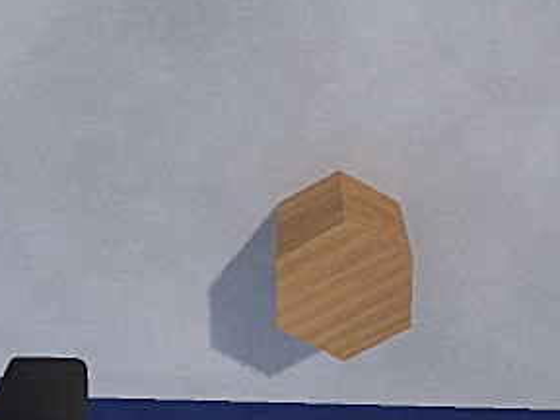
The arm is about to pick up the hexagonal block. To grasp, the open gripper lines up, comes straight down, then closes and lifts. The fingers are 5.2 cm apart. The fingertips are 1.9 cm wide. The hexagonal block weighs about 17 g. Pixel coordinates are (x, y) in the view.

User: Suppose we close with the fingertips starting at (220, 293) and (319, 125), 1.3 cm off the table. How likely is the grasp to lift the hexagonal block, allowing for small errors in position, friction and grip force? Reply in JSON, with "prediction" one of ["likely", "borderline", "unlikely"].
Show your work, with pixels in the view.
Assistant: Way in: clear.
The fingers overlap it by 1.9 cm from their tips.
They only catch its edge, so the first finger pushes it aside.
Answer: {"prediction": "unlikely"}
